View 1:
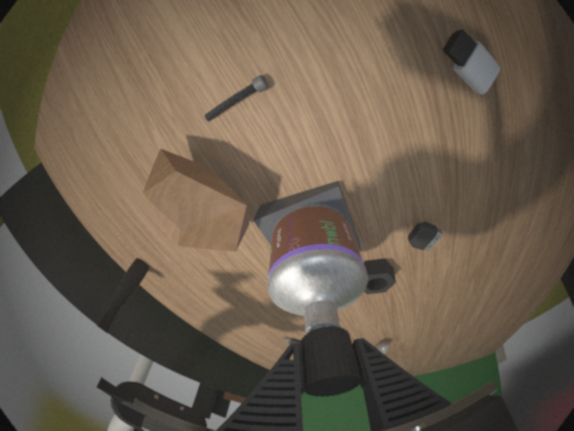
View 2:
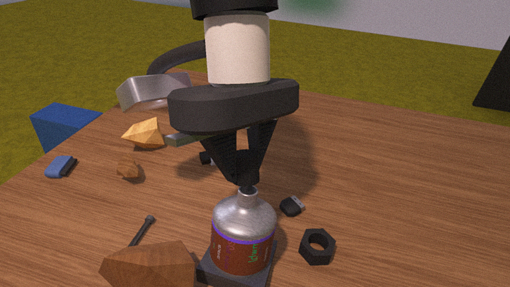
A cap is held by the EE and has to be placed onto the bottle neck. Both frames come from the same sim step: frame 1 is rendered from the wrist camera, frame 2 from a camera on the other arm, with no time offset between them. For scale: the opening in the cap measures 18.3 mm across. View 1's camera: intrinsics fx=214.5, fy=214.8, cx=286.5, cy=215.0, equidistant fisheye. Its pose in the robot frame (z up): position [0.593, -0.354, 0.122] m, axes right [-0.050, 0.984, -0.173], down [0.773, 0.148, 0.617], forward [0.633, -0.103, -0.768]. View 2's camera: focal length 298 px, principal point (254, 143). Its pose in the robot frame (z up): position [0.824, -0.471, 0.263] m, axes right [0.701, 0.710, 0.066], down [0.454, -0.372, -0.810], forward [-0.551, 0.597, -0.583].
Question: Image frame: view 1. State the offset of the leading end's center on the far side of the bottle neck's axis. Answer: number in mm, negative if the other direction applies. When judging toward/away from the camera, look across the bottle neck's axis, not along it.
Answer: -4
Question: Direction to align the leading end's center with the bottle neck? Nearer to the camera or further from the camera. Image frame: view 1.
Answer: further
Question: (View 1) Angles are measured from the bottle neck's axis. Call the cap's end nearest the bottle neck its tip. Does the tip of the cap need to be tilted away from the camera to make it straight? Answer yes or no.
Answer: no
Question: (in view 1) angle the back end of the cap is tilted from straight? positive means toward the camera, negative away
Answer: +11°
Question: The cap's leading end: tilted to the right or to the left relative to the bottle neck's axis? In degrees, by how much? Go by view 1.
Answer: left, 2 degrees
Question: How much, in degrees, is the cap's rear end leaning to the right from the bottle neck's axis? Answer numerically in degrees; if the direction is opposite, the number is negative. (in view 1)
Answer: 2
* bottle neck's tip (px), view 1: (323, 330)
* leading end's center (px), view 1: (325, 340)
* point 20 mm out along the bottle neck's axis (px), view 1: (326, 367)
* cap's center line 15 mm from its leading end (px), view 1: (329, 367)
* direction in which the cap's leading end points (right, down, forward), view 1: [0.00, -0.38, 0.93]
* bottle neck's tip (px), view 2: (248, 189)
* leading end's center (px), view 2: (245, 180)
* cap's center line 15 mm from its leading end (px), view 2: (245, 164)
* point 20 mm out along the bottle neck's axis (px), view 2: (250, 169)
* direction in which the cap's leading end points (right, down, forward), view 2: [0.03, 0.95, 0.30]
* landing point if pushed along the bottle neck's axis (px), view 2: (245, 187)
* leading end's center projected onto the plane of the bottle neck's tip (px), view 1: (324, 327)
